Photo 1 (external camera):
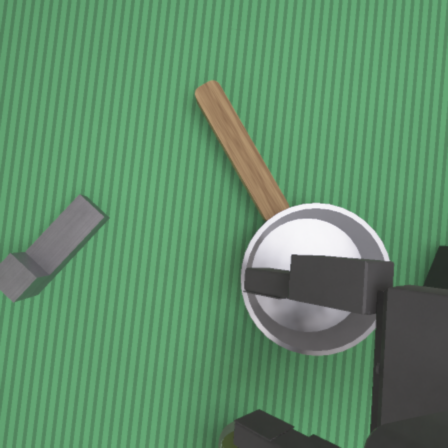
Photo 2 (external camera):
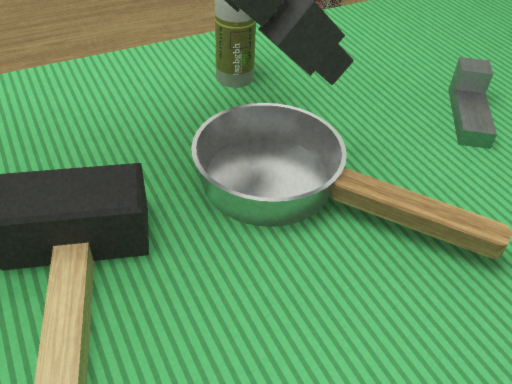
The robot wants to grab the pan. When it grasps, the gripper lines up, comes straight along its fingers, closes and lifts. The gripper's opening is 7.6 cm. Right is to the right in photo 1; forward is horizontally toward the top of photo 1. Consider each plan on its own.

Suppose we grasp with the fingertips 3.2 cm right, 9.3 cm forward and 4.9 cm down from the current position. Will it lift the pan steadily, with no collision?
No

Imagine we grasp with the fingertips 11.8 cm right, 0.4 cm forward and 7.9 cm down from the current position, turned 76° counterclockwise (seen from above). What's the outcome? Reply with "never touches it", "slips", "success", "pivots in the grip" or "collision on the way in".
collision on the way in

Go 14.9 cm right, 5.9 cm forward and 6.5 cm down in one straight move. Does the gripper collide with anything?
Yes
